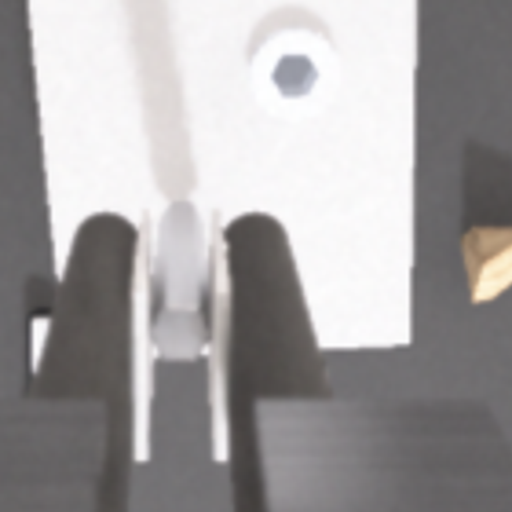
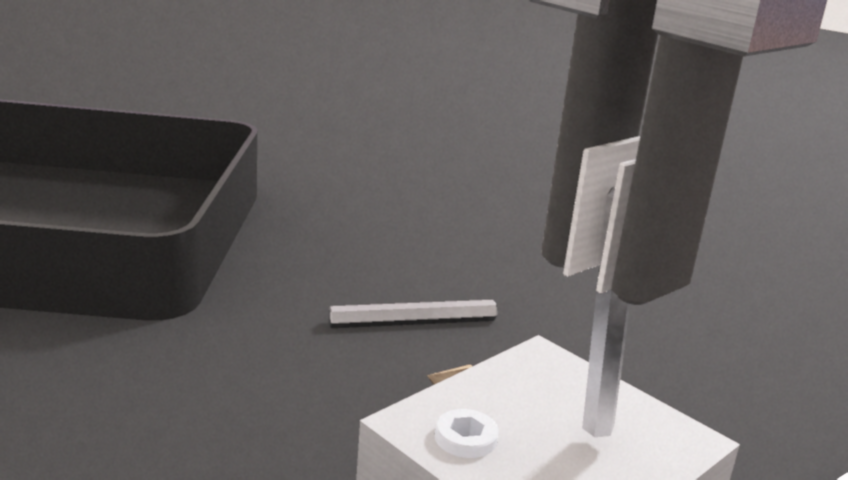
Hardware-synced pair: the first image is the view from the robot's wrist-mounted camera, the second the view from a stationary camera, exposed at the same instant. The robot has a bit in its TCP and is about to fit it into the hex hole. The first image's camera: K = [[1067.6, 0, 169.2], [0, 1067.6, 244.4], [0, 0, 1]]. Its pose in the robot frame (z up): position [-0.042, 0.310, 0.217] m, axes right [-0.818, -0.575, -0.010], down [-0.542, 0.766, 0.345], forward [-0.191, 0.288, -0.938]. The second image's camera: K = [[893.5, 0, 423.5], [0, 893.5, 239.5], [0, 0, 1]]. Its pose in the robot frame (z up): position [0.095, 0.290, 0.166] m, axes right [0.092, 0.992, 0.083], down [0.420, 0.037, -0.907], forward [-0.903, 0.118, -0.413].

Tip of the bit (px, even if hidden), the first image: [181, 220]
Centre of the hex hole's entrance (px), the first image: [294, 75]
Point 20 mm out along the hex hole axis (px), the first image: [308, 101]
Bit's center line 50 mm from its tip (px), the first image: [180, 301]
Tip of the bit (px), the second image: [598, 428]
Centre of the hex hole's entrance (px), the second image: [467, 426]
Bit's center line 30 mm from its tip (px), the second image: [610, 325]
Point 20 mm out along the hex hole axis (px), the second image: [476, 354]
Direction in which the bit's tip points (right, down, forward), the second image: [0.00, 0.88, 0.48]
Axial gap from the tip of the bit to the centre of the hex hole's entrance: 0.5 mm
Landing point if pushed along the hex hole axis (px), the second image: [597, 430]
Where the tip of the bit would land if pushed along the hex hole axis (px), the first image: [181, 219]
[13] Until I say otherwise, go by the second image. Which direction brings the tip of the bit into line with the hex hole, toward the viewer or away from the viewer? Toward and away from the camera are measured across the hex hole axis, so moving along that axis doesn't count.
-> Toward
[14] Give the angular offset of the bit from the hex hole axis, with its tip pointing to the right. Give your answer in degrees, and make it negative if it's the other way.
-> 4
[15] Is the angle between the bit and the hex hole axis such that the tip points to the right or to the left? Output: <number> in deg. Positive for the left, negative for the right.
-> -4
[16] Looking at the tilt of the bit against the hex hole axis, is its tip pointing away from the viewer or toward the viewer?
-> Away
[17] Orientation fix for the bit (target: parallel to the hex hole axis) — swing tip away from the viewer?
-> No
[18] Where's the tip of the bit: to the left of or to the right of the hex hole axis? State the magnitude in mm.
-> Right, 30.6 mm
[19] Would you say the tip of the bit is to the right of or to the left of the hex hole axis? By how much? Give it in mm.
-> Right, 30.6 mm
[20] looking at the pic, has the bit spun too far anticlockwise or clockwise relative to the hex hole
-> clockwise
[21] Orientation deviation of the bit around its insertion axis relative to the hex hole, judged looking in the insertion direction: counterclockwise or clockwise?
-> clockwise
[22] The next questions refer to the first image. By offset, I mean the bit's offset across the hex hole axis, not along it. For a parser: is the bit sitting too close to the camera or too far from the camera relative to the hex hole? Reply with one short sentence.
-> It is too far from the camera.
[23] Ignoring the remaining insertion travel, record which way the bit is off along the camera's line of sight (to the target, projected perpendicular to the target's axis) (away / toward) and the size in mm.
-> Away, 21.3 mm
